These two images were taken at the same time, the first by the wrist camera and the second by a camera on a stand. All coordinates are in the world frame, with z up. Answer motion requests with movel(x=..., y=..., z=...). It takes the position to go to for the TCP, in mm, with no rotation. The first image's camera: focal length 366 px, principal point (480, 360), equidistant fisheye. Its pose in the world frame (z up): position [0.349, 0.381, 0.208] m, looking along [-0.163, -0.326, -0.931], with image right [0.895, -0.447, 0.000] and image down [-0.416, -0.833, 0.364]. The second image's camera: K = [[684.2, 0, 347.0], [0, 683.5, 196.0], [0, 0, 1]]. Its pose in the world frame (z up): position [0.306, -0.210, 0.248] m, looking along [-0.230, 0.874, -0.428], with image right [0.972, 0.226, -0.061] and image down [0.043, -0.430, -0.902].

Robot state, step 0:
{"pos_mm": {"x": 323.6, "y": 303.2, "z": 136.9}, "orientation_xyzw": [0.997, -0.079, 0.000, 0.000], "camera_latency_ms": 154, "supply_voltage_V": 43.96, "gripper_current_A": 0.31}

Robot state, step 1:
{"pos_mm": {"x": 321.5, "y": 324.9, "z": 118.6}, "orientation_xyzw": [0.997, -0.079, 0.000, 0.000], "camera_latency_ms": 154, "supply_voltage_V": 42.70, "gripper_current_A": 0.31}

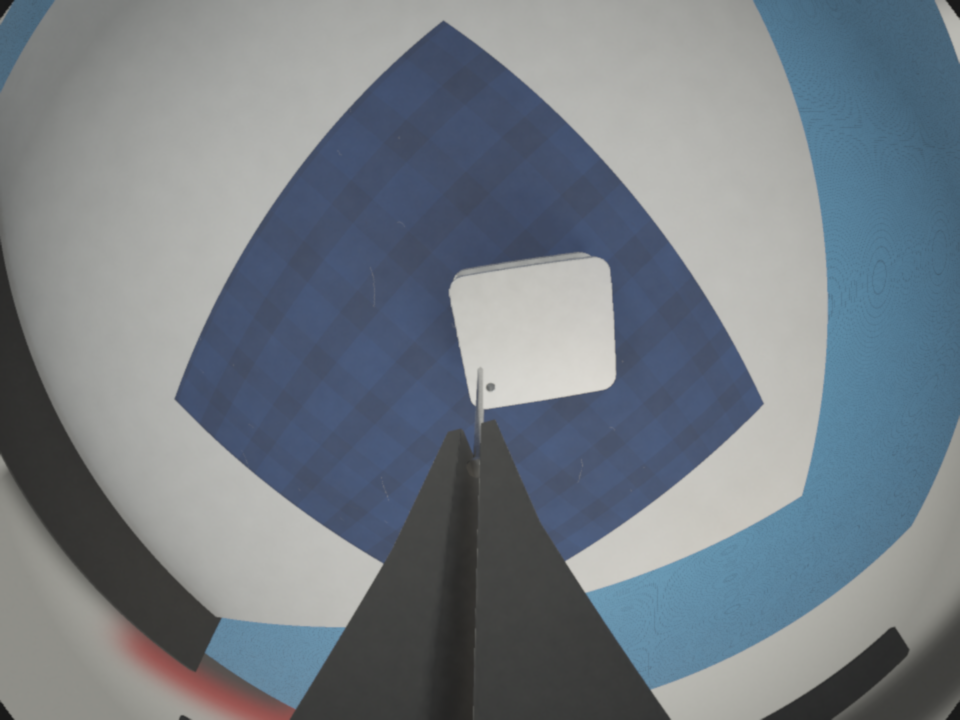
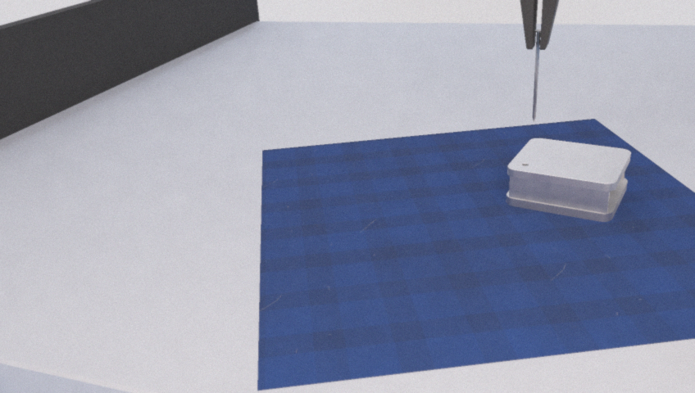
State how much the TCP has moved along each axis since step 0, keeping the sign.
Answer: {"x": -2.1, "y": 21.7, "z": -18.3}

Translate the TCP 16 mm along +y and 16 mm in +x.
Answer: movel(x=337.5, y=340.9, z=118.6)
